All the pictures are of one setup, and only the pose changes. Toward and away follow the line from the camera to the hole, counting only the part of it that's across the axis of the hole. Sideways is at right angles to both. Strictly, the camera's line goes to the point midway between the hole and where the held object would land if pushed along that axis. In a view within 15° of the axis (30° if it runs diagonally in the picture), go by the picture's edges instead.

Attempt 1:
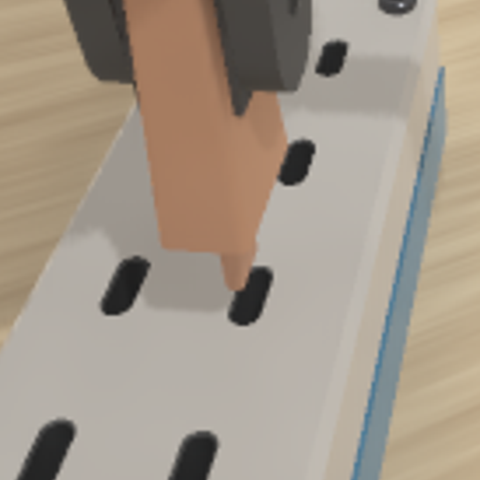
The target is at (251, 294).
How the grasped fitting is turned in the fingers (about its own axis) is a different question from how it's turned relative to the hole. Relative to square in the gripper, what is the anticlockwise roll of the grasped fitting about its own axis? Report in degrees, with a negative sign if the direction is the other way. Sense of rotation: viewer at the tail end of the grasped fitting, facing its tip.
0
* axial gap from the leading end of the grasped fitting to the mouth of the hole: 4.3 mm

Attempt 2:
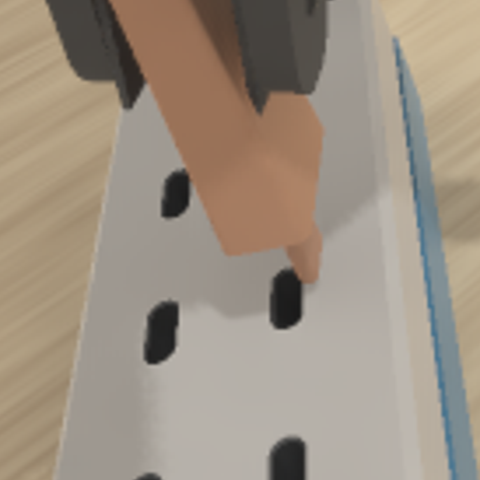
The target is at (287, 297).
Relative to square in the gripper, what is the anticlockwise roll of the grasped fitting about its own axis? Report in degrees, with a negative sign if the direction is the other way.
7
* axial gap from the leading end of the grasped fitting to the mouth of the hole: 2.2 mm

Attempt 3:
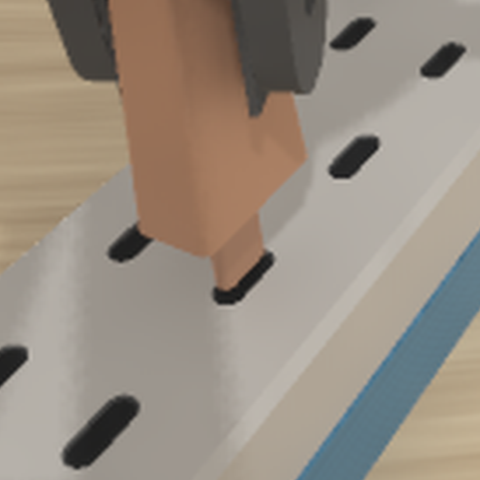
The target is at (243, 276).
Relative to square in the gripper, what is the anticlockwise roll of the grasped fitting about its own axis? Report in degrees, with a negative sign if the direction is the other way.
-21
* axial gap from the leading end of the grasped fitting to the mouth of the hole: 1.5 mm

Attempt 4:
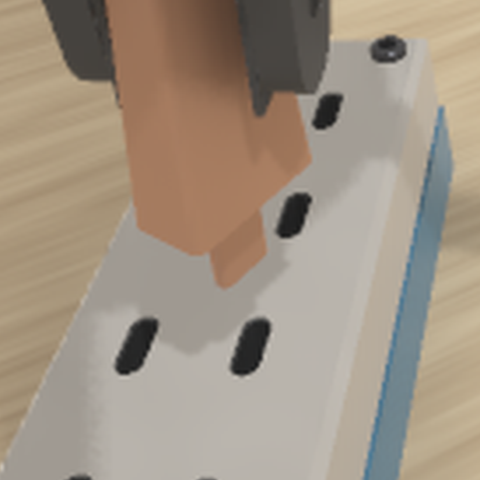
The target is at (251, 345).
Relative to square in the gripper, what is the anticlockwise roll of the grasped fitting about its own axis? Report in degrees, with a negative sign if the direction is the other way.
-27
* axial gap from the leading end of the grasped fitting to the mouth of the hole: 15.7 mm

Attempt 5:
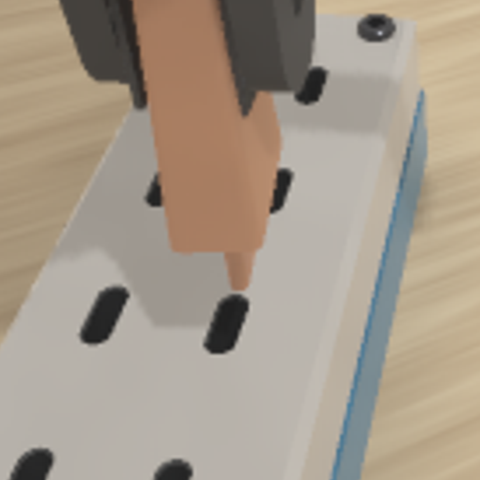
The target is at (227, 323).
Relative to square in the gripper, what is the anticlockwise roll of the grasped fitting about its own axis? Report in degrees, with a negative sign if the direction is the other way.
6
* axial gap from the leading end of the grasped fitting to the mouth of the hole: 9.3 mm

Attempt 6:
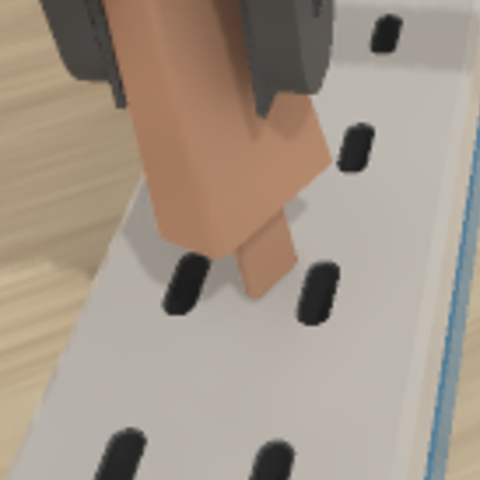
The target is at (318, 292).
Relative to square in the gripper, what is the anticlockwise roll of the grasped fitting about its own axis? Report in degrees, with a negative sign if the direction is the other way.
-27
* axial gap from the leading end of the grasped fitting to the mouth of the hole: 0.9 mm

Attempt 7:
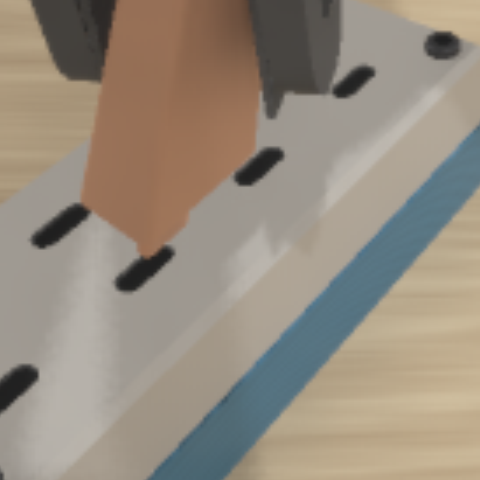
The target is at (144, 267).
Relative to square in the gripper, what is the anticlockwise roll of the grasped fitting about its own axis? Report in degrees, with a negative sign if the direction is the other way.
-25
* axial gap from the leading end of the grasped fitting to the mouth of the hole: 16.1 mm

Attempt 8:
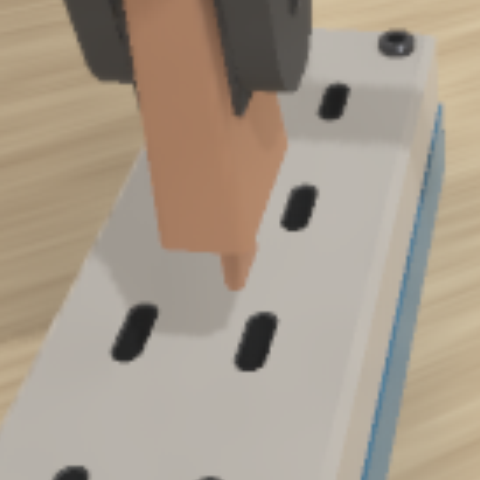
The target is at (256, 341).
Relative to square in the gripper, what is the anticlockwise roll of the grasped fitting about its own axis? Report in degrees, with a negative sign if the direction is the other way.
0
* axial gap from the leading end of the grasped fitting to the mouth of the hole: 12.2 mm
